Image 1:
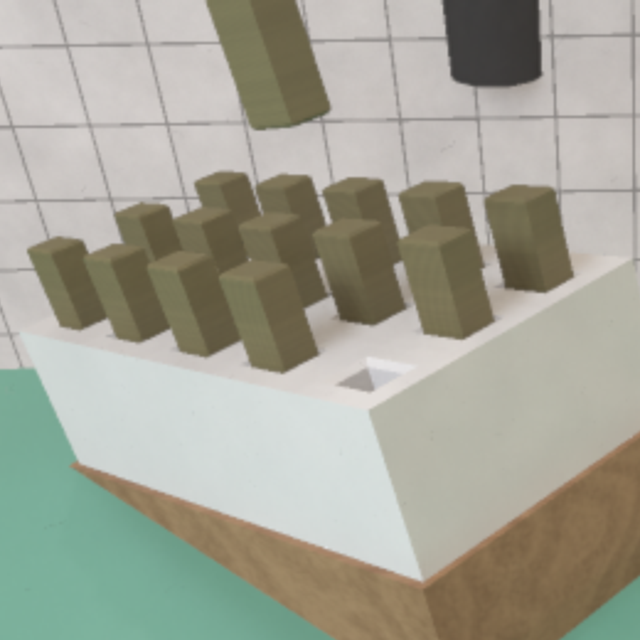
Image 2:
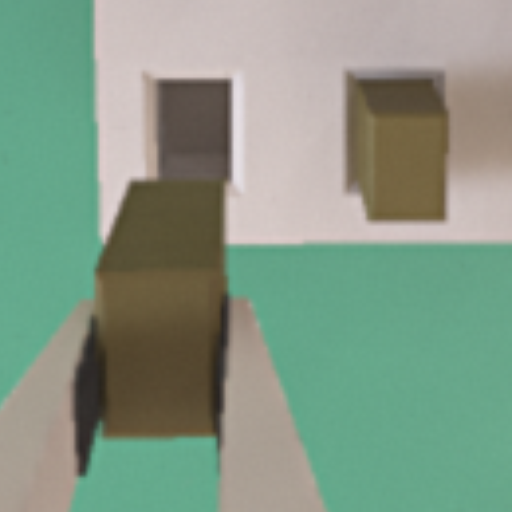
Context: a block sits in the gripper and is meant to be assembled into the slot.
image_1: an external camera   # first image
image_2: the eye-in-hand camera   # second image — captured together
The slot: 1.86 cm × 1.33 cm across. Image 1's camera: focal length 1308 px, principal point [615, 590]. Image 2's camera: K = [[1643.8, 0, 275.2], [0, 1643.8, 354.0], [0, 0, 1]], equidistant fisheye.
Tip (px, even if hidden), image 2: [179, 243]
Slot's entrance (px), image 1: [368, 374]
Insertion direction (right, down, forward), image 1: [0.19, 0.83, 0.52]
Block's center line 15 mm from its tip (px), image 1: [270, 59]
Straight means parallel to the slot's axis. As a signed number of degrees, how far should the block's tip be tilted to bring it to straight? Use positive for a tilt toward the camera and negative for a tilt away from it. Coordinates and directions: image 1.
-3°
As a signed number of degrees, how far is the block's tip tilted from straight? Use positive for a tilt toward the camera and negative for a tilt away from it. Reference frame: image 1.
+3°
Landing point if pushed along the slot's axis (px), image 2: [198, 136]
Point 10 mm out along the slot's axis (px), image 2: [191, 146]
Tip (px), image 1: [292, 122]
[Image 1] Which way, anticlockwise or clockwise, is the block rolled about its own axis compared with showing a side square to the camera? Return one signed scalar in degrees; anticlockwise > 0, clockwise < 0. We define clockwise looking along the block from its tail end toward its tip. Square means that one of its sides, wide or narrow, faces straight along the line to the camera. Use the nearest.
34
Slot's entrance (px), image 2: [193, 133]
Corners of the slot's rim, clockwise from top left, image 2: [154, 81], [231, 80], [232, 185], [156, 186]
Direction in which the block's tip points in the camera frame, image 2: [-0.01, -0.28, 0.96]
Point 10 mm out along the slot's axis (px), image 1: [357, 340]
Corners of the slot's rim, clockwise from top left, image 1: [329, 379], [365, 360], [407, 368], [371, 388]
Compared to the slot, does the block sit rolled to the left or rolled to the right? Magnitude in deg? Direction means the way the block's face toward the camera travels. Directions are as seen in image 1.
0°
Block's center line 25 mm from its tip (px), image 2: [170, 290]
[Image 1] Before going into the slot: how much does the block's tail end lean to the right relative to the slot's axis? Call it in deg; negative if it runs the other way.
-1
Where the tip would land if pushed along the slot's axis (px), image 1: [371, 373]
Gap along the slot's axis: 68.2 mm
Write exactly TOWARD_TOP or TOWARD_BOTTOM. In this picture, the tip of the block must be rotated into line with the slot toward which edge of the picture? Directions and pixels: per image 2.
TOWARD_TOP
